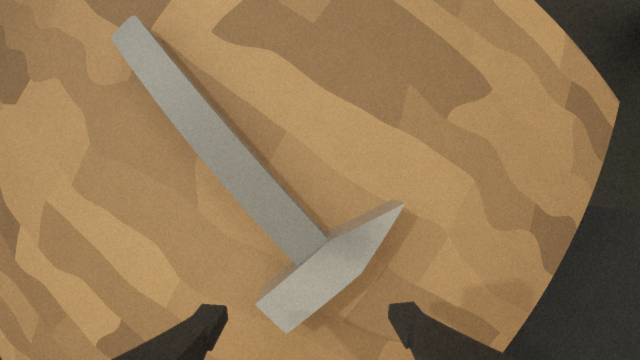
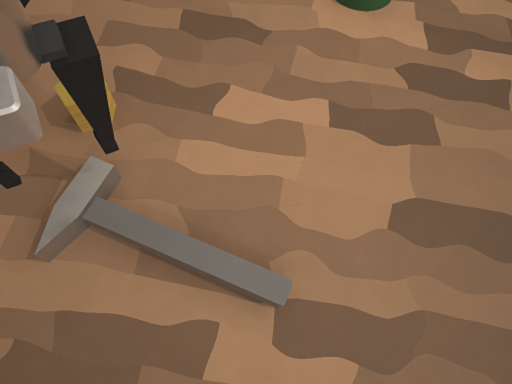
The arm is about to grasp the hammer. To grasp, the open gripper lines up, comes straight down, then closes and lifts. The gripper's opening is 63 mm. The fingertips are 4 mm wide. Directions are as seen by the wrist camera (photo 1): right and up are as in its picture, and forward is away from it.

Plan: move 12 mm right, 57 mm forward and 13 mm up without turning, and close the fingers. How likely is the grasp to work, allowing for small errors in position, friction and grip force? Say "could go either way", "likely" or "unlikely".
could go either way

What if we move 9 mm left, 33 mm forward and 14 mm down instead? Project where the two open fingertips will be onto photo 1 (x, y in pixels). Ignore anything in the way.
(230, 309) and (355, 310)

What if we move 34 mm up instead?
(222, 228) and (391, 227)

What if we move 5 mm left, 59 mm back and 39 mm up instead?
(111, 245) and (438, 249)

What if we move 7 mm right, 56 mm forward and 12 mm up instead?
(267, 252) and (379, 251)

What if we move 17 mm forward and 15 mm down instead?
(240, 327) and (378, 325)

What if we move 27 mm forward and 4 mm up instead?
(243, 282) and (376, 281)

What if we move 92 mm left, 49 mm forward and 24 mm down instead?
(120, 298) and (208, 309)
